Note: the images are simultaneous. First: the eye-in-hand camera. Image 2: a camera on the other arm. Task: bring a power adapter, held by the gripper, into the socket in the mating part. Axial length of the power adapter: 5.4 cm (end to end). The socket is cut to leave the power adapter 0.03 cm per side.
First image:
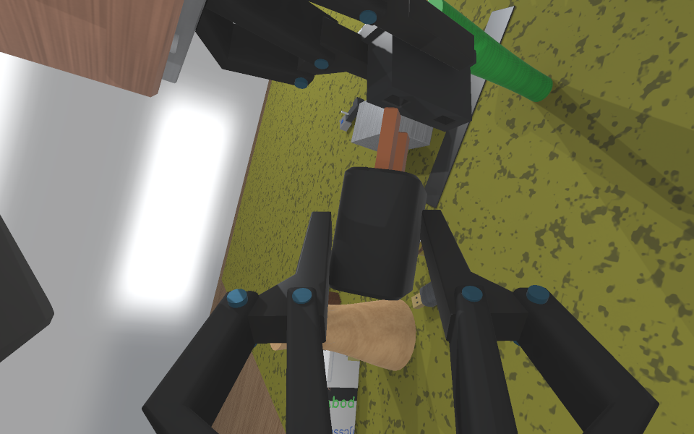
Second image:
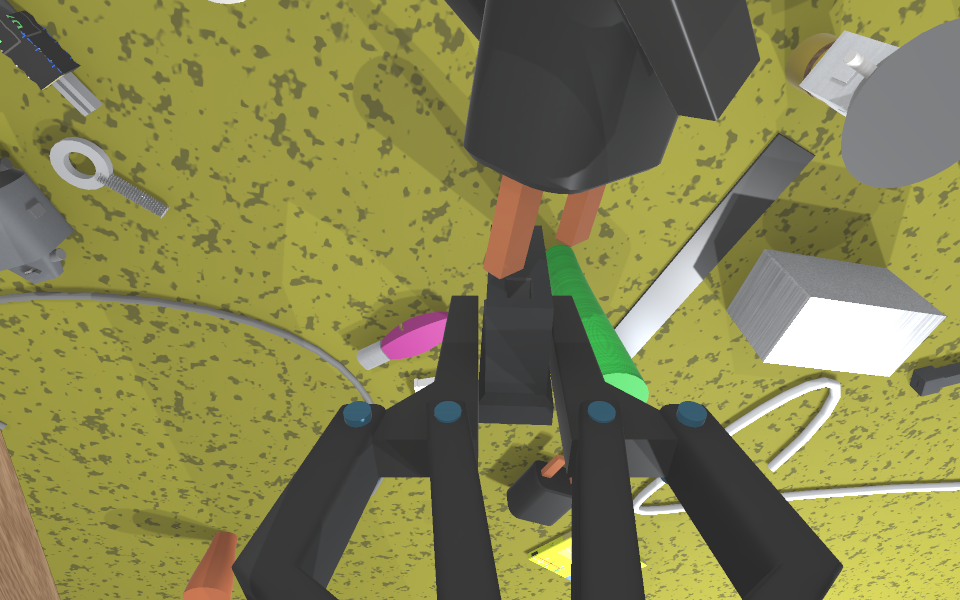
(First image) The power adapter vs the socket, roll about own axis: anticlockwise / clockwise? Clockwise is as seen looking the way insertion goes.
clockwise

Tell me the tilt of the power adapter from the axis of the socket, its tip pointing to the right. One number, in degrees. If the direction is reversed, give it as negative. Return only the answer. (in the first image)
9

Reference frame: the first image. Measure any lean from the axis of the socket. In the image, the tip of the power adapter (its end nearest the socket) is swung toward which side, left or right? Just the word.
right

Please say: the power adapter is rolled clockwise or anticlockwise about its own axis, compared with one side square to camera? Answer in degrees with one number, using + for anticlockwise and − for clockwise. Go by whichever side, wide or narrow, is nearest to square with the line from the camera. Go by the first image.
12

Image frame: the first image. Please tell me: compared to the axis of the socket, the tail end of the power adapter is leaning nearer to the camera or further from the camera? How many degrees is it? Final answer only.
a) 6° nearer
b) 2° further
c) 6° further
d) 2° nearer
c

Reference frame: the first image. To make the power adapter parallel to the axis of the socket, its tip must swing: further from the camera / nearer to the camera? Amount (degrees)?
6° further

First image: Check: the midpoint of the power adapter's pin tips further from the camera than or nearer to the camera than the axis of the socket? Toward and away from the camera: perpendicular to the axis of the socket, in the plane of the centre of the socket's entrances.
nearer

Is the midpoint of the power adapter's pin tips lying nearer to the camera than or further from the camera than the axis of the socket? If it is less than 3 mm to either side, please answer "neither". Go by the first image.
neither

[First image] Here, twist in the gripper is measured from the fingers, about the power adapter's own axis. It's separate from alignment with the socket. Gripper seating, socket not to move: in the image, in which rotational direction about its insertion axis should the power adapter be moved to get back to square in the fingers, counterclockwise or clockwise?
Clockwise

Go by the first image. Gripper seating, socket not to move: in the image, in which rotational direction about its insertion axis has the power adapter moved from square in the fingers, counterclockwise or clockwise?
Counterclockwise
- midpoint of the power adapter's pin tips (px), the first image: (398, 123)
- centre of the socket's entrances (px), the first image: (421, 111)
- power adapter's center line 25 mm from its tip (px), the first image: (386, 199)
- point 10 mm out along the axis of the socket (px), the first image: (421, 140)
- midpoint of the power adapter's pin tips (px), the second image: (539, 254)
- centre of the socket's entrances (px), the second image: (517, 260)
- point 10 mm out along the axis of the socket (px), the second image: (519, 214)
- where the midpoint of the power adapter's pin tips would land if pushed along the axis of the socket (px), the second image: (538, 276)
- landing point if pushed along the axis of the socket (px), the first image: (398, 110)
